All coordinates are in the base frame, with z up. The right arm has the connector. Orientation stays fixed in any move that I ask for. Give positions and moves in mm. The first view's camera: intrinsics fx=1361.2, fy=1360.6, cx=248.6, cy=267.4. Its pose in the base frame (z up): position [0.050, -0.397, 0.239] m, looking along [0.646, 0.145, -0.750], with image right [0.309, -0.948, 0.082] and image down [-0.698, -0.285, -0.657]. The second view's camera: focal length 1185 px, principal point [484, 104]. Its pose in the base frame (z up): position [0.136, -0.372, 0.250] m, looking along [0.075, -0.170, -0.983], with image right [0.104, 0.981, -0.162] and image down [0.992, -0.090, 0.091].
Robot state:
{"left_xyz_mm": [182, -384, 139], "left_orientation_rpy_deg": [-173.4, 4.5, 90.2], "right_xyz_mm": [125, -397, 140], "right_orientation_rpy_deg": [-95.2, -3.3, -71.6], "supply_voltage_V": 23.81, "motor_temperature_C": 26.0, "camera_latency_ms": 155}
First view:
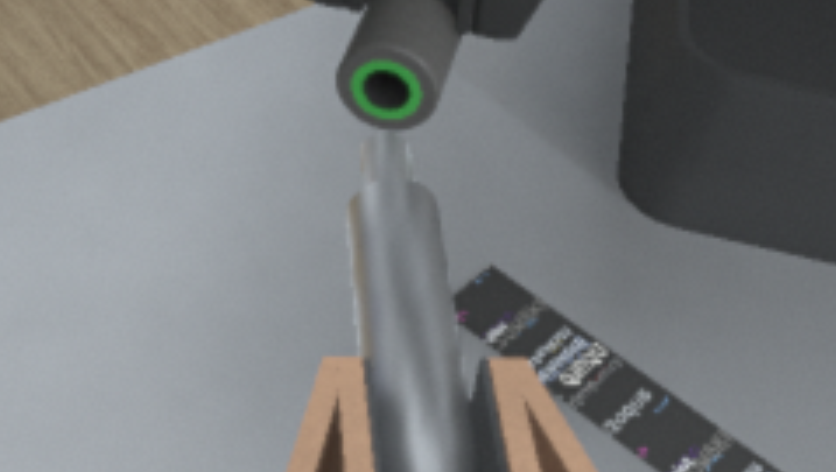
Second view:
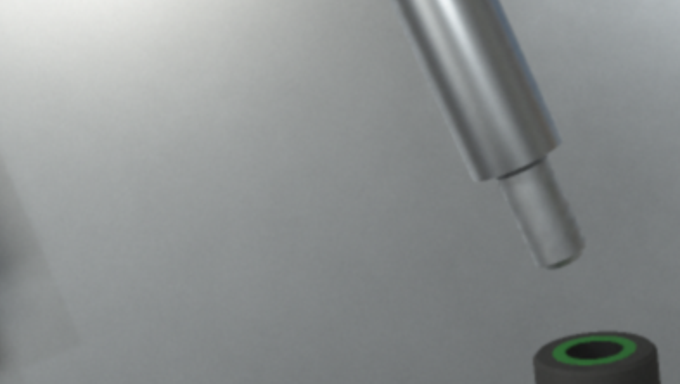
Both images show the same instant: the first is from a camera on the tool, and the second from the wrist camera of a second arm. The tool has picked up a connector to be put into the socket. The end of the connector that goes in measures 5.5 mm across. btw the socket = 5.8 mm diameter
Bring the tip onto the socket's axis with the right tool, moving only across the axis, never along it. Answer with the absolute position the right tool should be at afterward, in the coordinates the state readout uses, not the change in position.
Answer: [125, -395, 141]
